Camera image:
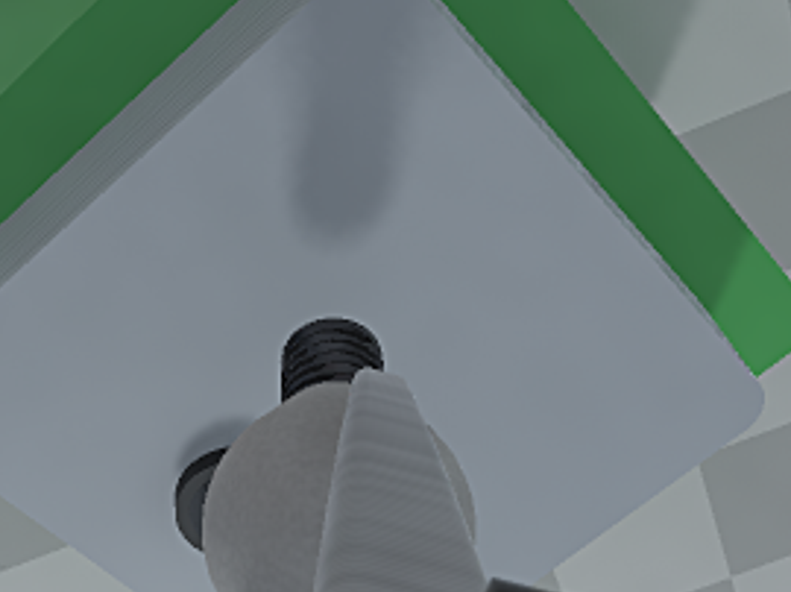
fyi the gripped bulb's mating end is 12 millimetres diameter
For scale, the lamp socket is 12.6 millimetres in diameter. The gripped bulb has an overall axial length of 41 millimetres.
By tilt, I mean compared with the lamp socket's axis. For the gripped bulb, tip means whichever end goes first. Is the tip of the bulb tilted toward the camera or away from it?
toward
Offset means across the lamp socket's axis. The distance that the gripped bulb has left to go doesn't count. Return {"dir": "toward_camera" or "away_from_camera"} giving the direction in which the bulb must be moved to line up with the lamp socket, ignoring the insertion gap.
{"dir": "away_from_camera"}
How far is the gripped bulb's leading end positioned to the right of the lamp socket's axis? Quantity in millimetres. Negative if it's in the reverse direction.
14.2
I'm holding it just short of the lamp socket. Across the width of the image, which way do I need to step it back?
To the left.
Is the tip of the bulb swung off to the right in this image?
Yes.
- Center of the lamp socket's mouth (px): x=237, y=511
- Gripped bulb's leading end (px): x=332, y=356
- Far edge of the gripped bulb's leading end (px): x=336, y=394
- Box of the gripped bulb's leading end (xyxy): [282, 316, 381, 394]
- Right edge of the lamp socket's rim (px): x=285, y=503
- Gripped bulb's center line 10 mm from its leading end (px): x=334, y=412
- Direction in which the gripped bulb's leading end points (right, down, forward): [-0.03, -0.62, 0.79]
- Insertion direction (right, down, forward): [-0.12, -0.52, 0.85]
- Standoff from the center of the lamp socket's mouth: 7.4 mm
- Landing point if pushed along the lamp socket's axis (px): x=324, y=324
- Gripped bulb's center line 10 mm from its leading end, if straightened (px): x=342, y=403
